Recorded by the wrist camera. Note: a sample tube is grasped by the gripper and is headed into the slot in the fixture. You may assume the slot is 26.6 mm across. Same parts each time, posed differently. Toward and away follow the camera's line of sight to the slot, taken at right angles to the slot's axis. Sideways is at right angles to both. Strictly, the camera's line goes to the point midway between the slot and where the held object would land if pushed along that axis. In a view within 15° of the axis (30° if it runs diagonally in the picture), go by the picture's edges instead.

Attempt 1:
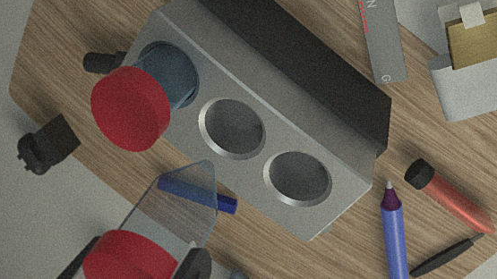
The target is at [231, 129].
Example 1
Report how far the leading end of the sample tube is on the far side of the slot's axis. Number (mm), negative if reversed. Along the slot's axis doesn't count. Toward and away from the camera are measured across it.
0.0
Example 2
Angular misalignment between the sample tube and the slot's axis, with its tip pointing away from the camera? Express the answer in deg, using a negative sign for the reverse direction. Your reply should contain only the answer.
0.0

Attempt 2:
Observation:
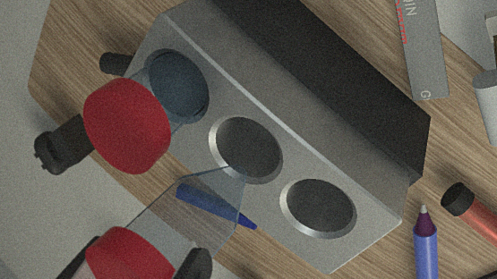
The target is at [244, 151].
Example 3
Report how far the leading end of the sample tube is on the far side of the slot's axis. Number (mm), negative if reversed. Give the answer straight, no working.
+2.3

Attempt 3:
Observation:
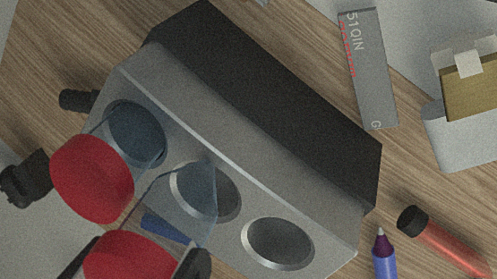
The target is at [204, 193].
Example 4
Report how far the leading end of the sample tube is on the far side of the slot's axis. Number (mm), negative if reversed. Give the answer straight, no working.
-13.0
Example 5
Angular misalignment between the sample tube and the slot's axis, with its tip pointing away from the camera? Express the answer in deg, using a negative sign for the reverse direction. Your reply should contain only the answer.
-0.4
